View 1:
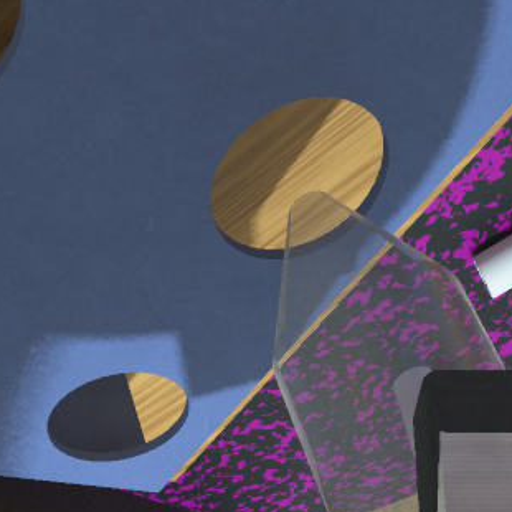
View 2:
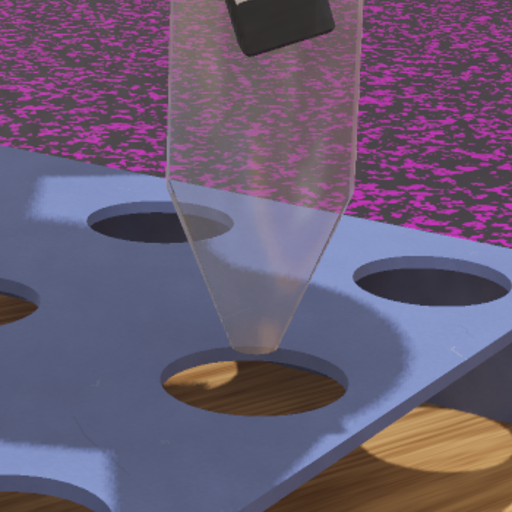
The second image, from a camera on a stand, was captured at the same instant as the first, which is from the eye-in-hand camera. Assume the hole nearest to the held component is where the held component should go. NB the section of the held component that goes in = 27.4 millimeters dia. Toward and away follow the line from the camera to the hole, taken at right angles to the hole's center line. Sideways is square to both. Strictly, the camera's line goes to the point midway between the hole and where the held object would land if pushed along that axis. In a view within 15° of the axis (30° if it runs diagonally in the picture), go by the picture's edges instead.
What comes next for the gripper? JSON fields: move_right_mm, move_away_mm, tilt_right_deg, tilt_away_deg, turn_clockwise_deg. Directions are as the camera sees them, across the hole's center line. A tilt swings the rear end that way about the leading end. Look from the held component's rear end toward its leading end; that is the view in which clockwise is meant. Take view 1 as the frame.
{"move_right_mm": 0.1, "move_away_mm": 0.2, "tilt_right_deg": 0, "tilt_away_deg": 0, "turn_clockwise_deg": 0}
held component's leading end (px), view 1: (310, 210)
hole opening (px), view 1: (300, 186)
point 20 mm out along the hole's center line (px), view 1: (345, 284)
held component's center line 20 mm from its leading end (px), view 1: (356, 312)
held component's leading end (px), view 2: (254, 346)
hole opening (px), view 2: (254, 379)
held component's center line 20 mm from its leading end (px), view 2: (259, 216)
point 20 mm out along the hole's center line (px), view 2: (259, 251)
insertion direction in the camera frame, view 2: [-0.04, 0.97, 0.23]
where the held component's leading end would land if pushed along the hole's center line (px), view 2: (253, 379)
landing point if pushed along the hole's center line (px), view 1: (299, 186)
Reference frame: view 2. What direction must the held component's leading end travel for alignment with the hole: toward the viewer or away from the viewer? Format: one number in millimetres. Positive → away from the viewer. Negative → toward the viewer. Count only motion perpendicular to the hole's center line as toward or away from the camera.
-0.1
